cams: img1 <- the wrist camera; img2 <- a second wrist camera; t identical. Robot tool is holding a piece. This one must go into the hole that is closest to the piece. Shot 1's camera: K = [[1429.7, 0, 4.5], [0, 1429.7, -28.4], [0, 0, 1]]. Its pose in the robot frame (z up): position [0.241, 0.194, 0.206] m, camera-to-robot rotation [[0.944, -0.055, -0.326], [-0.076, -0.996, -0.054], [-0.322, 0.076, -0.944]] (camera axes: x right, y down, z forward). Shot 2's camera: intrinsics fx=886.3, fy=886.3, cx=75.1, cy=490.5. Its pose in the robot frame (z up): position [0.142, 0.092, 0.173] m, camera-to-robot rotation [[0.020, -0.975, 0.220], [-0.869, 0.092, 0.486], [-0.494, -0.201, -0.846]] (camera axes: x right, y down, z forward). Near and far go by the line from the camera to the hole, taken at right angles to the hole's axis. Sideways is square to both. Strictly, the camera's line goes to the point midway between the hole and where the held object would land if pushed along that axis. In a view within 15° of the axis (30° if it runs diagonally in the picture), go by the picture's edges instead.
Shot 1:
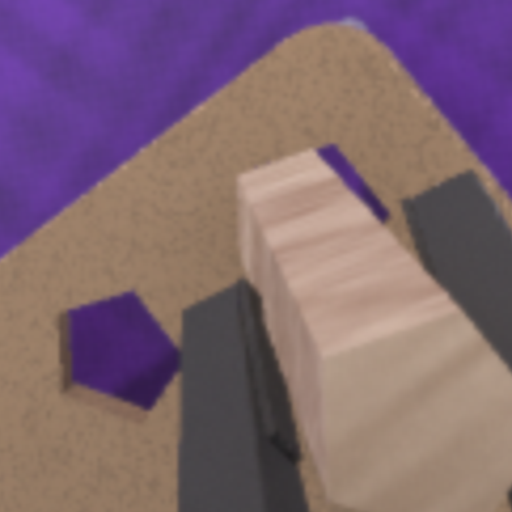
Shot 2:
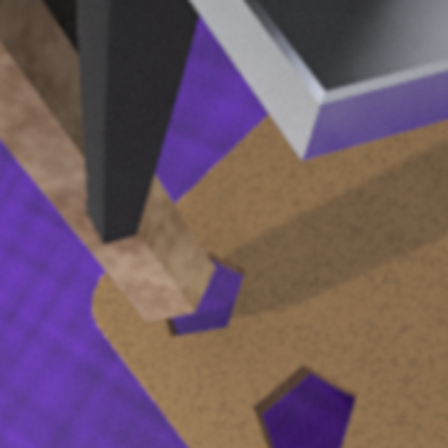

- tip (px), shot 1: (293, 213)
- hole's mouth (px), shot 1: (313, 214)
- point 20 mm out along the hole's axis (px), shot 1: (293, 256)
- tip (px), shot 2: (175, 287)
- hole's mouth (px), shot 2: (199, 293)
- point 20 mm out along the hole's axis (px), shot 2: (155, 248)
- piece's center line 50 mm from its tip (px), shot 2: (25, 80)
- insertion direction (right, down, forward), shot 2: [0.49, 0.20, 0.85]
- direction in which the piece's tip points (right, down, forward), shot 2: [0.52, 0.43, 0.74]
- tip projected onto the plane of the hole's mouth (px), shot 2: (190, 302)
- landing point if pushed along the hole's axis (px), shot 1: (301, 200)

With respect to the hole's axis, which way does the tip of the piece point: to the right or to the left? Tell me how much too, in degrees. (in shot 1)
left, 11°

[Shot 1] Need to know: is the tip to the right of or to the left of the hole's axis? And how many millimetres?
left, 2.2 mm

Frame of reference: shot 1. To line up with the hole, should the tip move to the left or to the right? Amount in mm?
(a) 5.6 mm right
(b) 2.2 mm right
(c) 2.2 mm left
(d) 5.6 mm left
b

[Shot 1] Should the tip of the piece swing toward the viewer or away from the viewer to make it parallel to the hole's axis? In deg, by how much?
toward, 9°

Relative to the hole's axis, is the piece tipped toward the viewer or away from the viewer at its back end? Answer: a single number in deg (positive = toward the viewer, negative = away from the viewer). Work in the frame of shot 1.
9

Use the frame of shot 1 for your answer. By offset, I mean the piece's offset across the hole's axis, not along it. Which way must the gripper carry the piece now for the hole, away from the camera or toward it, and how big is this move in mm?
Away from the camera, 0.9 mm.

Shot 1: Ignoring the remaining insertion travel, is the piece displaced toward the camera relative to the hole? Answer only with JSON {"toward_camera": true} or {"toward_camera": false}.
{"toward_camera": true}
